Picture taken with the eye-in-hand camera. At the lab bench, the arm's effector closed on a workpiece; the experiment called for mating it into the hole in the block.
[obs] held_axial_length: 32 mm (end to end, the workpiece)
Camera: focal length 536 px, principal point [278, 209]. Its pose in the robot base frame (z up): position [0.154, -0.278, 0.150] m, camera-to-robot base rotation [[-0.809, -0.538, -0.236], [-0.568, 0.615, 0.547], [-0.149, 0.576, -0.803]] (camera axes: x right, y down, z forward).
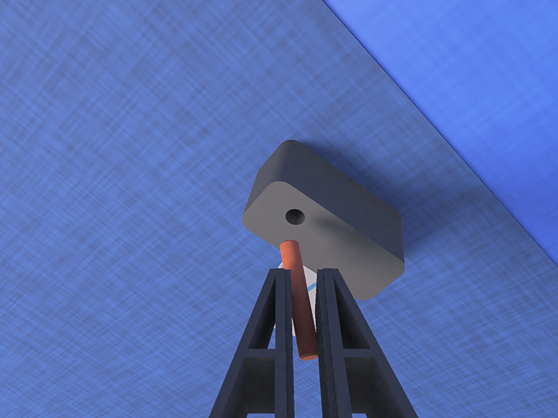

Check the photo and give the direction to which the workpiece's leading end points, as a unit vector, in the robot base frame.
[0.47, -0.17, -0.87]
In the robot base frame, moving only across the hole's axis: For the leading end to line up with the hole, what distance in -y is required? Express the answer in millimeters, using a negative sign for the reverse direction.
0.1
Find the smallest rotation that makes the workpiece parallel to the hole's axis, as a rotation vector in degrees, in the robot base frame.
[10, 28, 0]
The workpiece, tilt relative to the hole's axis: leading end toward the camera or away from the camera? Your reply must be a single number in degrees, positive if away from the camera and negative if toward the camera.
-22
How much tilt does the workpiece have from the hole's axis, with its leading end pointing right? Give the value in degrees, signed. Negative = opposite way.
-20
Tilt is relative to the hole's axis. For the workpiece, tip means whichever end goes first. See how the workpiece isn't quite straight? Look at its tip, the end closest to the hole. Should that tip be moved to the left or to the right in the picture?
Right
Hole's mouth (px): [295, 217]
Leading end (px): [288, 243]
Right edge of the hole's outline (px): [304, 219]
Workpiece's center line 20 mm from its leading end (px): [301, 312]
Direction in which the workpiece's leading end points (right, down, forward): [-0.15, -0.85, 0.50]
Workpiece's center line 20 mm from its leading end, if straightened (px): [277, 294]
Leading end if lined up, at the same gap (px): [289, 243]
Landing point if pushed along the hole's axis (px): [294, 217]
